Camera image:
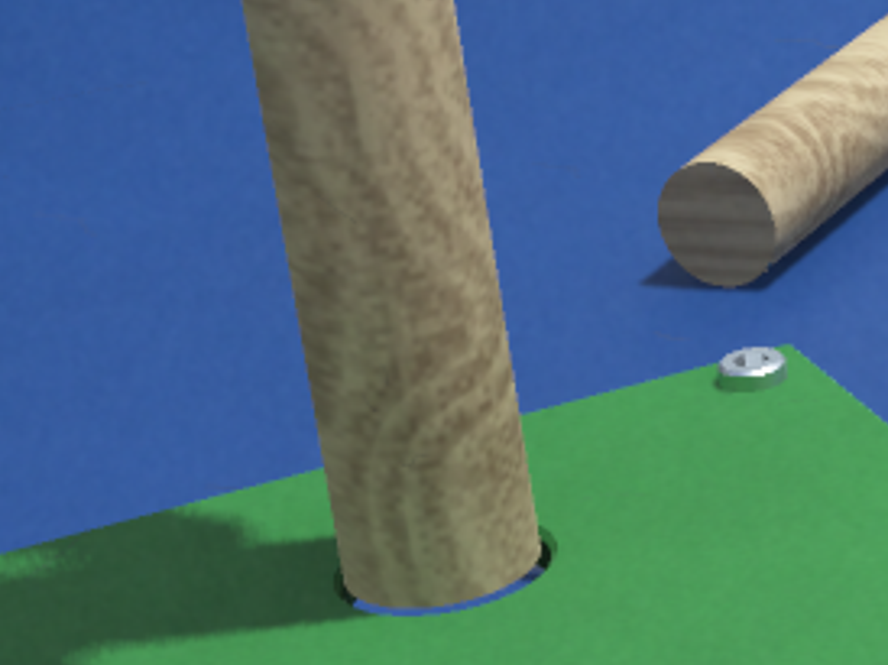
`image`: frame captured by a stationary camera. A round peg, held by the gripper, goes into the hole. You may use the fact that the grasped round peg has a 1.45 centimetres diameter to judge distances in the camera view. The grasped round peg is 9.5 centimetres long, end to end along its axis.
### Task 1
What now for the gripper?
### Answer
It's lined up and straight, so slide it straight in.
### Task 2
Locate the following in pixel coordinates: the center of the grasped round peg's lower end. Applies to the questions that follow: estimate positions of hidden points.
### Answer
(442, 562)
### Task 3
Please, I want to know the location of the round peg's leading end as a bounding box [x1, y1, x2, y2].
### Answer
[344, 519, 540, 608]
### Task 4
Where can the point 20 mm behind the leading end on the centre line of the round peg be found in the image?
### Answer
(399, 307)
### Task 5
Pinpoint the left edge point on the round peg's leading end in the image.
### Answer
(344, 580)
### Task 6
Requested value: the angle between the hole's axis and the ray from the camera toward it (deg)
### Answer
65.7°
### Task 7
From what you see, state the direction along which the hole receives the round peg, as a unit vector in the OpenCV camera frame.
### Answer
[0.14, 0.95, 0.27]
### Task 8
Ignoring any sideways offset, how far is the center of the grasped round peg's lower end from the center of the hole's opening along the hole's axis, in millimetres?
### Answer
0.2 mm
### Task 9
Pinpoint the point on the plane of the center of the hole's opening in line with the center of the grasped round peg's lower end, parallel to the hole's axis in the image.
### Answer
(442, 564)
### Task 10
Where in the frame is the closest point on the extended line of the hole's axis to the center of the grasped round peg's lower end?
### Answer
(445, 561)
